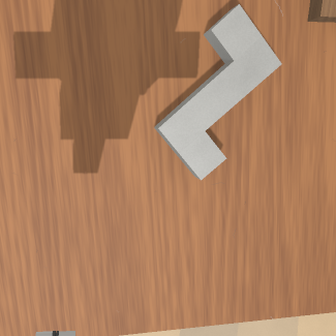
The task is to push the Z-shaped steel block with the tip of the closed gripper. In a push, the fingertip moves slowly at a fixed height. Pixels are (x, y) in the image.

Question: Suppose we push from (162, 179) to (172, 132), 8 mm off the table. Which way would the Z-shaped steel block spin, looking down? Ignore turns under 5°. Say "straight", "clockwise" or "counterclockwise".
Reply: clockwise

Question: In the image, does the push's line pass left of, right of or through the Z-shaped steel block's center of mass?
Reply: Left of it

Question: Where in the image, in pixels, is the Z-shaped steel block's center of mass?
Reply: (215, 97)

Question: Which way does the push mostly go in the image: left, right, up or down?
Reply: up
